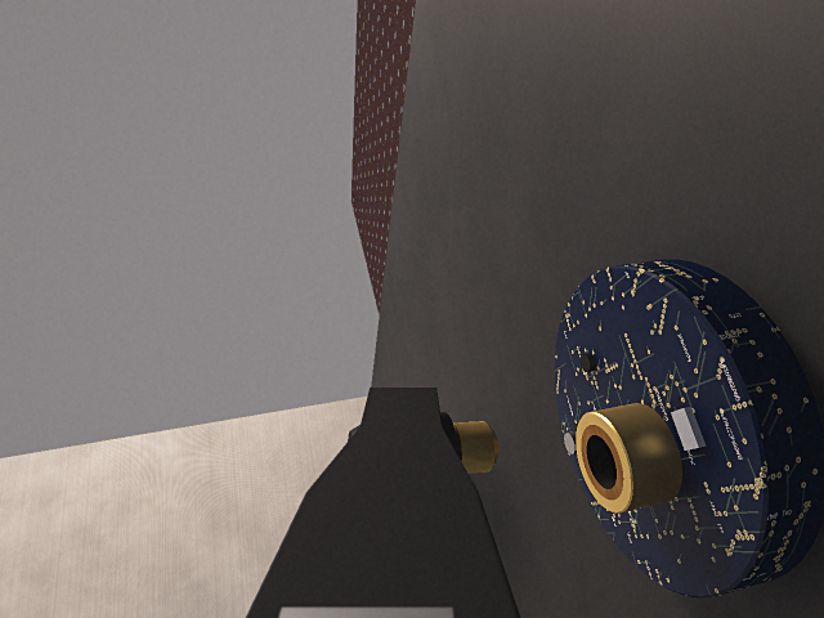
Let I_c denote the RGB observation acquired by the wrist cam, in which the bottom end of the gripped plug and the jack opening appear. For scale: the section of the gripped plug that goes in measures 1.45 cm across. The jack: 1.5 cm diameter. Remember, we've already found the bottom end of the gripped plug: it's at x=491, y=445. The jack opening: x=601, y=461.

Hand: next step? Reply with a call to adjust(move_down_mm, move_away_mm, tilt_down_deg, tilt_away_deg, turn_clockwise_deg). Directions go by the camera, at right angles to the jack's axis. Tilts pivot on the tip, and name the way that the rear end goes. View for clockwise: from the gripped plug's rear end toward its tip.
adjust(10.4, -11.2, 6, 4, 0)
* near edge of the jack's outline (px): x=614, y=460
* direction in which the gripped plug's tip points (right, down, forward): [0.97, -0.01, 0.25]
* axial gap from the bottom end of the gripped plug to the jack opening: 26.4 mm
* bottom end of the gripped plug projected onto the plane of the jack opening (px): x=573, y=429
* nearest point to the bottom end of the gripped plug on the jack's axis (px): x=513, y=480
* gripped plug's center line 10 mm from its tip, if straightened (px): x=459, y=452
